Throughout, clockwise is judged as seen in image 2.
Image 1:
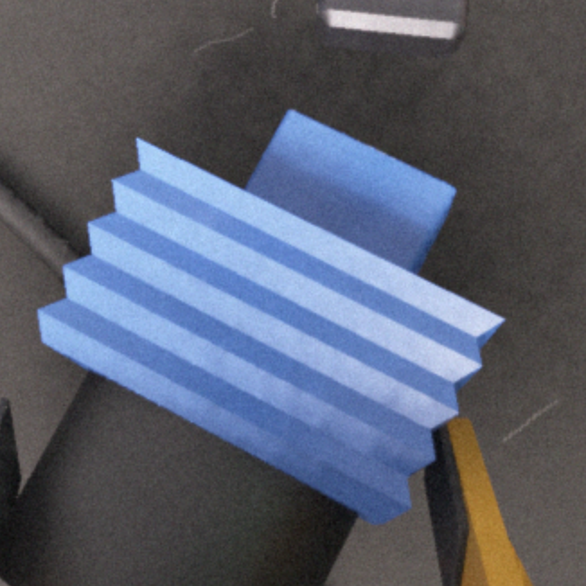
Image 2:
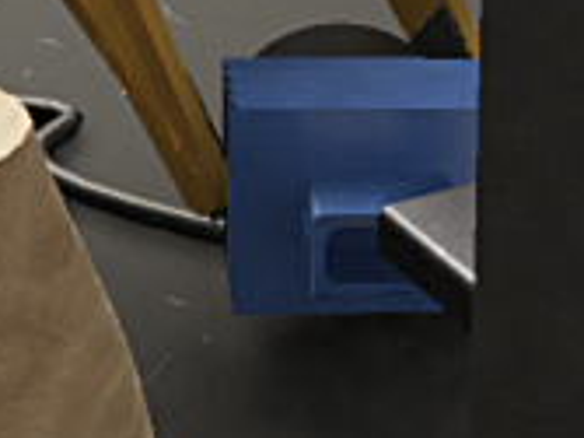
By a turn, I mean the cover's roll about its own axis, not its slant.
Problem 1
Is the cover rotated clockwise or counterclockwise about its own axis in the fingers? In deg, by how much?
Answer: Clockwise, 4°
